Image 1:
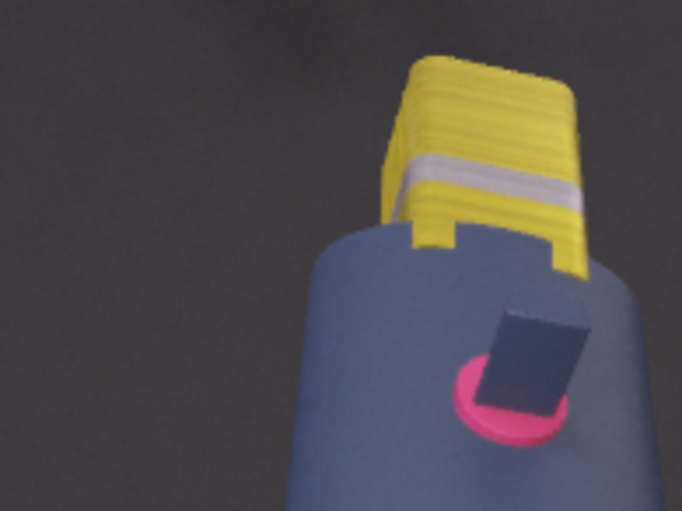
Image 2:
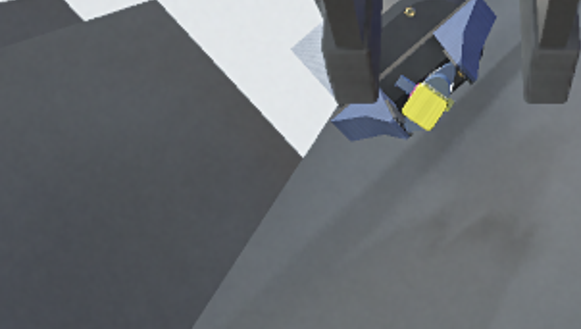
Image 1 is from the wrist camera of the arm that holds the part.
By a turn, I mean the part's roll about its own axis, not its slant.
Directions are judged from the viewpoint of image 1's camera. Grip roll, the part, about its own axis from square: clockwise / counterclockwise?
Clockwise
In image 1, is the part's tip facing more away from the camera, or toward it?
Away
